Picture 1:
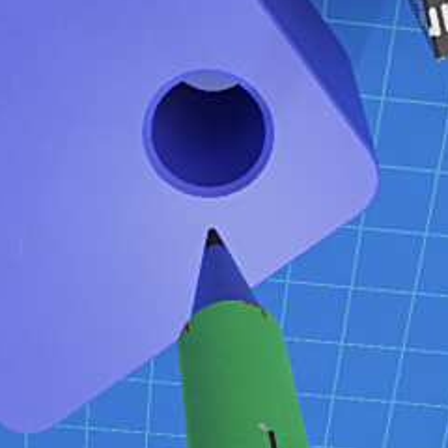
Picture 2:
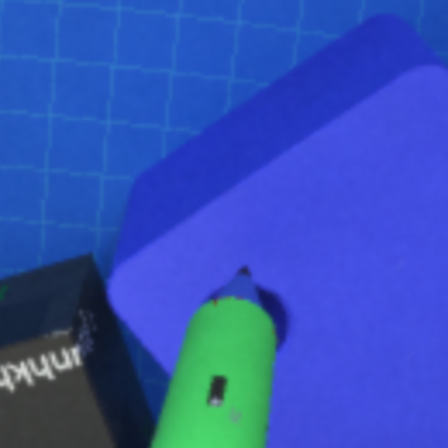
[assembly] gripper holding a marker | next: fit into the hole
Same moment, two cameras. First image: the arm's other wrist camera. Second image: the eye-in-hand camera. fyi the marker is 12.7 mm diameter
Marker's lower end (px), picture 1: x=212, y=232
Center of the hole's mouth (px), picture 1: x=208, y=135
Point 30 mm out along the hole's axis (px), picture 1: x=204, y=226
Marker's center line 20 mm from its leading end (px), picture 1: x=224, y=306
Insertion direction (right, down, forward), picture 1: [-0.02, -0.55, 0.84]
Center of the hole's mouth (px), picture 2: x=244, y=329
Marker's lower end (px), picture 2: x=244, y=269
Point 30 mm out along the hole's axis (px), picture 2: x=247, y=419
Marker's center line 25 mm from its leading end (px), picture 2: x=233, y=327
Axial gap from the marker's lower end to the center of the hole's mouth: 0.003 m
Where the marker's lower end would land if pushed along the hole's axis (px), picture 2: x=244, y=262
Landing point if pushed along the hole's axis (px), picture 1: x=212, y=222
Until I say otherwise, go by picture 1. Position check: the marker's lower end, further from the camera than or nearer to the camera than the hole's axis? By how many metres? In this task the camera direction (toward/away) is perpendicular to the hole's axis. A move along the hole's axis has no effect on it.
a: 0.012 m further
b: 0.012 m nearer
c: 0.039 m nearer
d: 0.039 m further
a
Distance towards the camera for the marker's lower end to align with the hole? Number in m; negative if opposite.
0.012
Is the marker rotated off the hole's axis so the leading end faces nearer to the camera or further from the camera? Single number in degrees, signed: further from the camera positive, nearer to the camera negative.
-3
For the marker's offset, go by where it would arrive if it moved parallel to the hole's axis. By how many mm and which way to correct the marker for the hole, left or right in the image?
1 mm left
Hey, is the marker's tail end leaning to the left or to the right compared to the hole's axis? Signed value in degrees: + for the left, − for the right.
-5
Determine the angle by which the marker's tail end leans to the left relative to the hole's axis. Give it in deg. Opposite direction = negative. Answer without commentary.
-5
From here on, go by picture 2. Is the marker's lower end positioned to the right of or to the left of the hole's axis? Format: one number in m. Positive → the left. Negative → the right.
-0.001
